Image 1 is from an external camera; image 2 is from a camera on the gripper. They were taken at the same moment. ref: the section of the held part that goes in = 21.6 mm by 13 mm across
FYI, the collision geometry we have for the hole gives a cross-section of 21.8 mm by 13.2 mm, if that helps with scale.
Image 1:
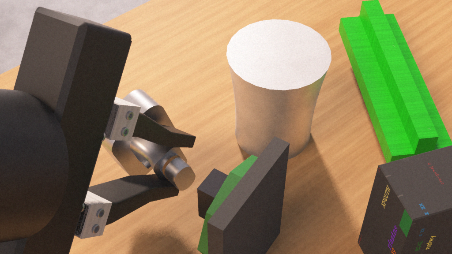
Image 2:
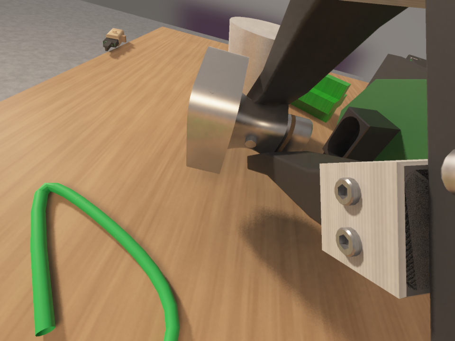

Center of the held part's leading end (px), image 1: [185, 178]
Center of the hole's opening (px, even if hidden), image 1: [205, 192]
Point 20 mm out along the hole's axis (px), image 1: [175, 176]
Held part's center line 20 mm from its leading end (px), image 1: [162, 157]
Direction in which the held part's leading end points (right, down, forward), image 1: [0.67, 0.56, -0.48]
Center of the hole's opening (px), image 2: [342, 138]
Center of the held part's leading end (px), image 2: [301, 139]
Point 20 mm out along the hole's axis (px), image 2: [304, 135]
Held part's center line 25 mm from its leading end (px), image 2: [251, 126]
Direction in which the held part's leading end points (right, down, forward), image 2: [0.97, 0.23, 0.07]
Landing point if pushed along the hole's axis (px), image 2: [331, 141]
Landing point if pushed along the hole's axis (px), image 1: [210, 192]

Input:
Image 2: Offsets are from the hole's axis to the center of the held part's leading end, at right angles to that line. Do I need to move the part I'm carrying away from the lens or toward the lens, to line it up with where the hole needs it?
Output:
I need to move it toward the lens.

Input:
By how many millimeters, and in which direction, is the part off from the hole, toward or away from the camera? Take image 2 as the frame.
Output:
6.5 mm away from the camera

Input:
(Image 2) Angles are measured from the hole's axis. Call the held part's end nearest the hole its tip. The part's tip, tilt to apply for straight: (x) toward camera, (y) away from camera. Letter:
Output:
y

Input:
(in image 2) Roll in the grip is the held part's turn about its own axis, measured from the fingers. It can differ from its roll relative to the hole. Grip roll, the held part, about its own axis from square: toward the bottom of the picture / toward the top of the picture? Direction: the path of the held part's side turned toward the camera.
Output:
Up

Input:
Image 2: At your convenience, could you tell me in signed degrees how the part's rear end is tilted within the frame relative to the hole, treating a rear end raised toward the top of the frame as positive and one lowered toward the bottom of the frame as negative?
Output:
+9°

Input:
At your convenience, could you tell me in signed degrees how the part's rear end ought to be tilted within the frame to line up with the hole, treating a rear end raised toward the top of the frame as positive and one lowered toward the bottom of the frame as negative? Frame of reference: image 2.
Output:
-9°

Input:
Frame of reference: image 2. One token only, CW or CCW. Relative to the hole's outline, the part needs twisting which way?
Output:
CCW

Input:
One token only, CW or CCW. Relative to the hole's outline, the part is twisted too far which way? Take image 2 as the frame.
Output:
CW

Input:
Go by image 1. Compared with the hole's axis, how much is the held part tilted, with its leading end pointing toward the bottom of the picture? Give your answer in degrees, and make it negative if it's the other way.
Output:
+13

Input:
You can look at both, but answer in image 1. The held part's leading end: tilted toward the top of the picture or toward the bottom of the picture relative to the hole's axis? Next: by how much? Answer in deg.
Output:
13° down
